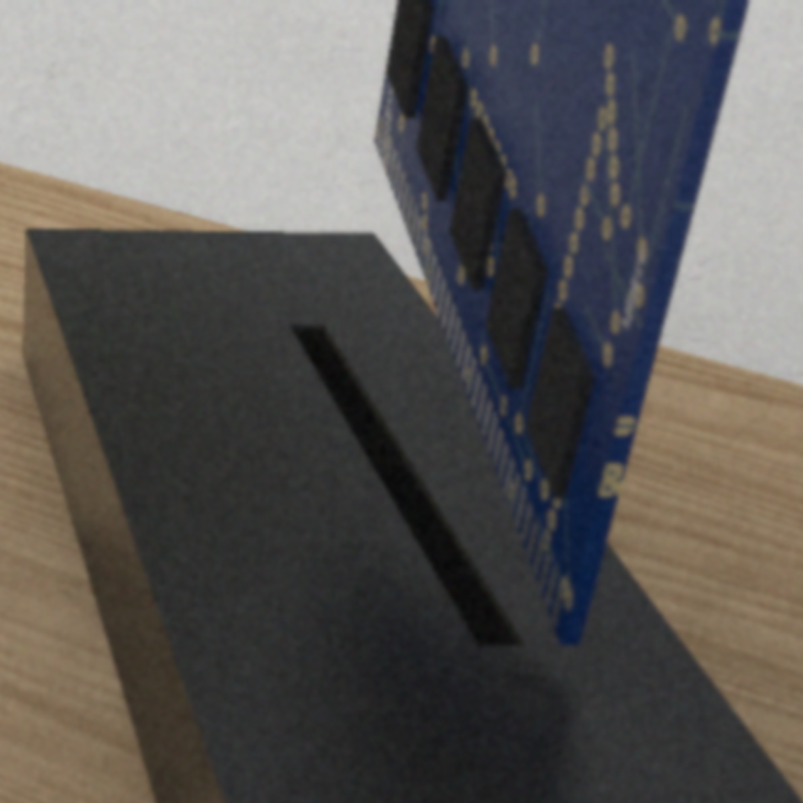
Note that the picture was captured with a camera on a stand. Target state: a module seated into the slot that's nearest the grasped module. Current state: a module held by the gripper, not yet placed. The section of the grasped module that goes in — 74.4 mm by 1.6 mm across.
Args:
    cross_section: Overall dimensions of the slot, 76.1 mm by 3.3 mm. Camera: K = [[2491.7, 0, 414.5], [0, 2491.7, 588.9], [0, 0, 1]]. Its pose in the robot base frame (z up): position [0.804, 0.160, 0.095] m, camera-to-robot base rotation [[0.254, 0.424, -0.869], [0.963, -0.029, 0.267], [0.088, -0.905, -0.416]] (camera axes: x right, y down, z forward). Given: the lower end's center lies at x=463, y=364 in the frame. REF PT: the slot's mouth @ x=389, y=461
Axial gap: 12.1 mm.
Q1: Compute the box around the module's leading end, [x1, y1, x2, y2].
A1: [376, 151, 574, 633]
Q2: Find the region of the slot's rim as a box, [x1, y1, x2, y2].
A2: [291, 324, 520, 644]
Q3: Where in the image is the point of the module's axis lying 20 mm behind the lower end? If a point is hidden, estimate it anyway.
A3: x=503, y=168
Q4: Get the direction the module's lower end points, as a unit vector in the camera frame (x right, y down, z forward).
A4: [-0.15, 0.76, 0.64]
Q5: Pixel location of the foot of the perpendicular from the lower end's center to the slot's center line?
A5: x=400, y=337
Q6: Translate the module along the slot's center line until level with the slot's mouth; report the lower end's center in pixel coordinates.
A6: x=450, y=490
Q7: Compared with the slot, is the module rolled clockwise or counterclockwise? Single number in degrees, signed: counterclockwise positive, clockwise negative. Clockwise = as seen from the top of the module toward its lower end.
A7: 0.0
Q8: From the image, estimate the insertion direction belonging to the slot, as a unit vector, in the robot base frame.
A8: [0.00, 0.00, -1.00]
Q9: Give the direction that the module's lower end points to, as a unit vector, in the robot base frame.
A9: [-0.27, 0.00, -0.96]
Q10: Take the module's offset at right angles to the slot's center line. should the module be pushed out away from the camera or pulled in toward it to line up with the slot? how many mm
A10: pushed out away from the camera, 6 mm
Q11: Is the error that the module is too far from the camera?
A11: No
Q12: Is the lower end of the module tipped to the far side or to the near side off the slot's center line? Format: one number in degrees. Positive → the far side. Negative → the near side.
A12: 15.1
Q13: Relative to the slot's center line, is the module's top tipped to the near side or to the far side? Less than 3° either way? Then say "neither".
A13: near side
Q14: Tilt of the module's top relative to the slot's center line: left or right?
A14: right
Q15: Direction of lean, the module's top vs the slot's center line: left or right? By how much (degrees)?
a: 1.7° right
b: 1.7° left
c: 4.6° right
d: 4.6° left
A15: c
